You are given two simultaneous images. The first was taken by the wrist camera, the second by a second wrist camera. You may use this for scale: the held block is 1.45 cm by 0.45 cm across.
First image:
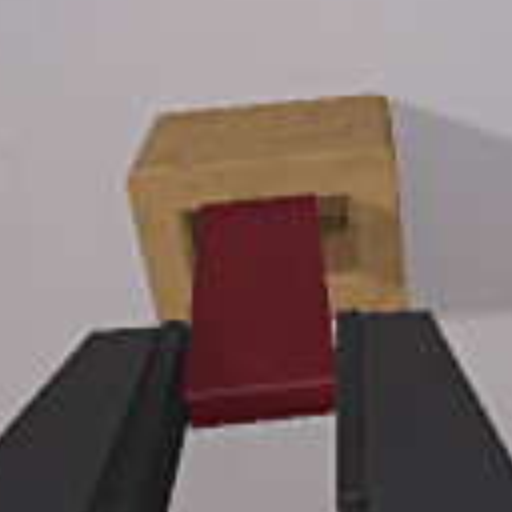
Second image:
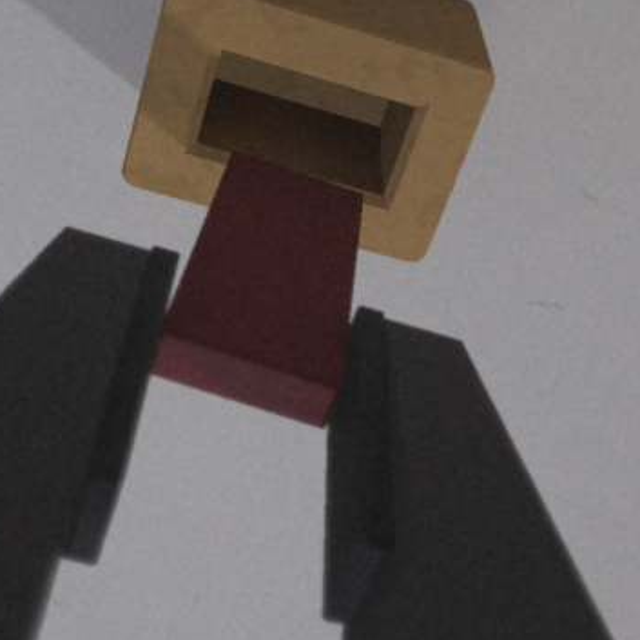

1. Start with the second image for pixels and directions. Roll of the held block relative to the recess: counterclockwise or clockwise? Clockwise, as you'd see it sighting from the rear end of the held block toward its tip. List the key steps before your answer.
Across its tip, its midline runs from (231, 168) to (353, 209)
Matched to the recess, that would run from (231, 169) to (353, 208)
So it's rolled about 2° clockwise
Final answer: clockwise
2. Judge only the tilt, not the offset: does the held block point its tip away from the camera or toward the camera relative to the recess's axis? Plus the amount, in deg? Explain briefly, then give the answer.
If it were straight, the held block would be seen about 27° from end-on
It's seen about 23° from end-on
Its rear end leans 27 - 23 = 4° toward the camera, so its tip points away from the camera
Final answer: 4 deg away
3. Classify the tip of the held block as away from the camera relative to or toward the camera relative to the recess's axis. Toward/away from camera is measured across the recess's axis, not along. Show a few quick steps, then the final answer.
The second image: tip at (292, 189), recess at (305, 129)
The first image: tip at (259, 212), recess at (271, 246)
Let g be the gap along the axis, d the offset away from the second image's camera, and s the offset to the right in the second image
s ≈ -0.7 mm
In the second image it looks 6.4 mm out along the axis: 0.41 g + 0.91 d + 0.01 s = 6.4
In the first image it looks -4.1 mm out along the axis: 0.46 g - 0.79 d + 0.4 s = -4.1
Solving: g = 2.1 mm, d = 6.1 mm
Final answer: away
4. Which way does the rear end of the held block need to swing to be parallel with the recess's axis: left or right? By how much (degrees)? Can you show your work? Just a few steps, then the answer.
Tip at (292, 189)
30 mm back along its center line: (257, 326)
If it were straight, that would be at (277, 350)
The difference has a component of 21.9 px left
At about 12.0 px/mm, that's 21.9 / 12.0 = 1.8 mm
Its rear end leans asin(1.8 / 30) = 3° that way, so its tip points right
Final answer: 3 deg right
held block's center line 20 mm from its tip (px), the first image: (261, 298)
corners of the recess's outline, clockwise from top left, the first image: (185, 216), (346, 201), (354, 276), (199, 289)
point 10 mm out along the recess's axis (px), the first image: (266, 283)
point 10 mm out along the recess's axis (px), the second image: (301, 171)
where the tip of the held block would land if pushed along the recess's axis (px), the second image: (293, 179)
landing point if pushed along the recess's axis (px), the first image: (261, 205)
